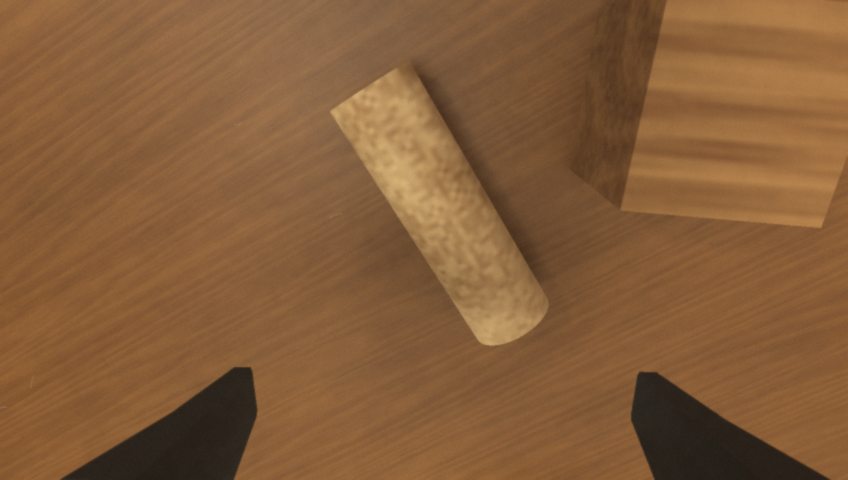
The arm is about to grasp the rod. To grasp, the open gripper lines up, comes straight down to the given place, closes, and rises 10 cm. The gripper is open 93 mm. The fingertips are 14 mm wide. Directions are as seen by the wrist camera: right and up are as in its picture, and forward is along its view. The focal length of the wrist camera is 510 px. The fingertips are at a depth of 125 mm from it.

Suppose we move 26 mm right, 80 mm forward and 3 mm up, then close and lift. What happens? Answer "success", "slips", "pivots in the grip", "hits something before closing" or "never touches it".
slips

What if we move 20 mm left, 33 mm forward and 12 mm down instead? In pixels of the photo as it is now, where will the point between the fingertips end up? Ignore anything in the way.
[375, 400]

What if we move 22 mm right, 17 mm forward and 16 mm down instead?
[518, 431]
